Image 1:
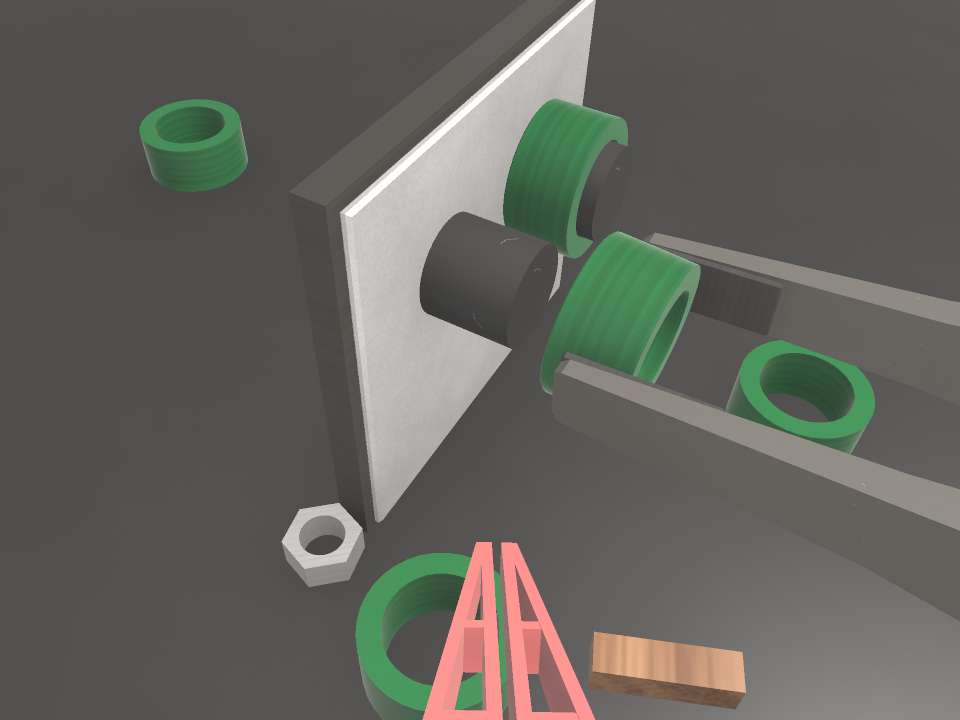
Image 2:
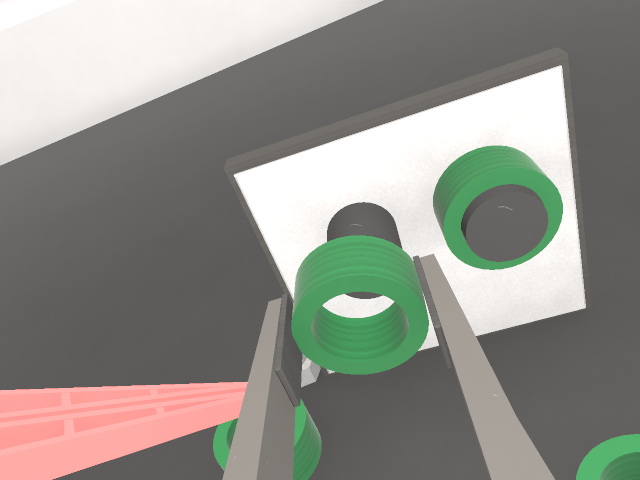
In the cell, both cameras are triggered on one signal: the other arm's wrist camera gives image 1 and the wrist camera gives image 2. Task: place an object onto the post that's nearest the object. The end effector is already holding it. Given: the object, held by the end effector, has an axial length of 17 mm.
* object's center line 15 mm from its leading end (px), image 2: [359, 324]

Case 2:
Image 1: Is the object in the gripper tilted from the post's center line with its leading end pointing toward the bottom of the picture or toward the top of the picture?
up

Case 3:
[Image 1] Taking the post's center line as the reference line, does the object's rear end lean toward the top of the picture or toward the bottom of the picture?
down
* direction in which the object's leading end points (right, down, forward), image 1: [-0.85, -0.43, 0.32]

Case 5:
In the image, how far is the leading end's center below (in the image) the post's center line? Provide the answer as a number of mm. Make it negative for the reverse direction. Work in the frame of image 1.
-0.7
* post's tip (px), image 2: [367, 268]
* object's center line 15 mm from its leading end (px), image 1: [652, 344]
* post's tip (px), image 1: [533, 297]
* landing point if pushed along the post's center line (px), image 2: [354, 261]
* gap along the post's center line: 12.1 mm
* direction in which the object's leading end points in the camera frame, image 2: [0.02, -0.57, 0.82]
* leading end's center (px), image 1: [583, 312]

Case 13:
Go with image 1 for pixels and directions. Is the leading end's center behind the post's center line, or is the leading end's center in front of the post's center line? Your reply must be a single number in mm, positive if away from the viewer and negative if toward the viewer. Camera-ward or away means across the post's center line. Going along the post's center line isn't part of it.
-4.7

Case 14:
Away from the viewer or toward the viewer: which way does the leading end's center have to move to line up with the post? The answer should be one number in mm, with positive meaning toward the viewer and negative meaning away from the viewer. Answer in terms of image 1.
-4.7
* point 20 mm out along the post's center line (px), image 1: [623, 332]
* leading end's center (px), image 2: [357, 285]
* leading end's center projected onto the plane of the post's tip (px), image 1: [528, 291]
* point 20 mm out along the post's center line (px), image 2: [373, 311]

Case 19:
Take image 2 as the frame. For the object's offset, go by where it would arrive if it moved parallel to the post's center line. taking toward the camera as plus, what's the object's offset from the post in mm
+3.2 mm
